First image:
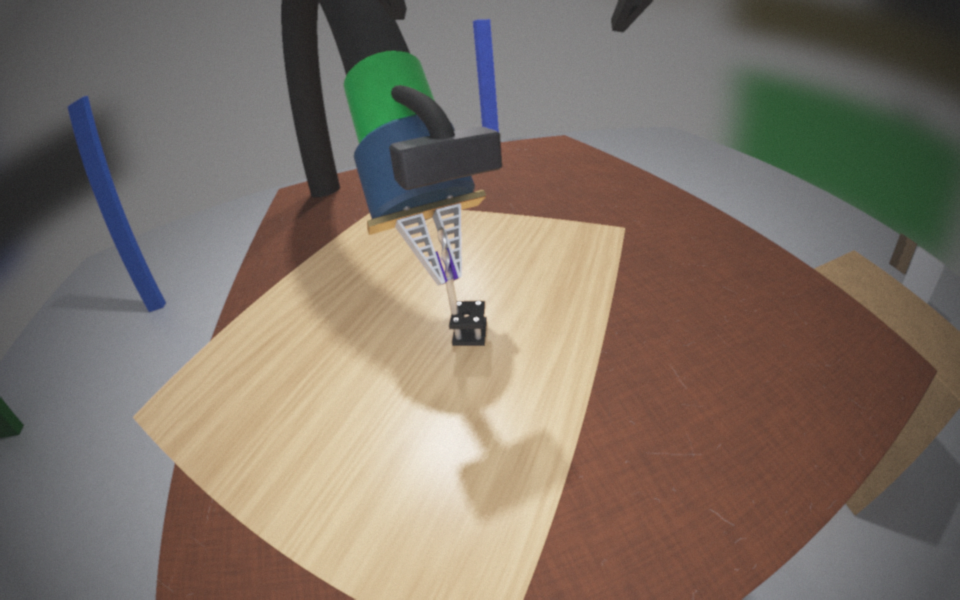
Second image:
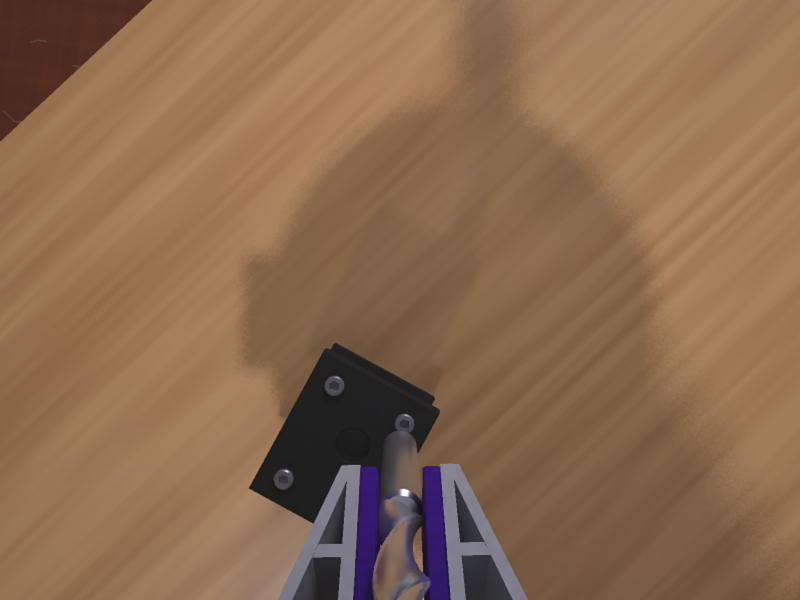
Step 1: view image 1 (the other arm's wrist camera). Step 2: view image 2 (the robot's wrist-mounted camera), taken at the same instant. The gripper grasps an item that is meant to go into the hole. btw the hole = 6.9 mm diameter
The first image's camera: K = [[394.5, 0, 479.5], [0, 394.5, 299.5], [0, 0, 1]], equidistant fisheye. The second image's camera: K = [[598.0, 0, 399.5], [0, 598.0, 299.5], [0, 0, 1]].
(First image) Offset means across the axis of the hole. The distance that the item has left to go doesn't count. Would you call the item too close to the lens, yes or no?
Yes

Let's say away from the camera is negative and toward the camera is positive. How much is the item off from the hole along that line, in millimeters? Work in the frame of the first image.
+4.0 mm

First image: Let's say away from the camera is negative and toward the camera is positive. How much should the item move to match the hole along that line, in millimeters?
-4.0 mm

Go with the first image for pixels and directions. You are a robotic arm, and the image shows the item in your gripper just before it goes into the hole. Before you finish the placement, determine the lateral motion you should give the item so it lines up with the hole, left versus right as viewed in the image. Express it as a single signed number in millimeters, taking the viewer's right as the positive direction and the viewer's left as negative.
+8.9 mm

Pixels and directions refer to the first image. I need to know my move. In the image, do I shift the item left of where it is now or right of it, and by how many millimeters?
Right of it, 8.9 mm

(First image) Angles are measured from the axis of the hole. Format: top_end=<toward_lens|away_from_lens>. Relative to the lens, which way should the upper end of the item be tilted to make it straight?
top_end=toward_lens

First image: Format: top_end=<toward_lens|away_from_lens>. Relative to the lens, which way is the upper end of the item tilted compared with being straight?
top_end=away_from_lens
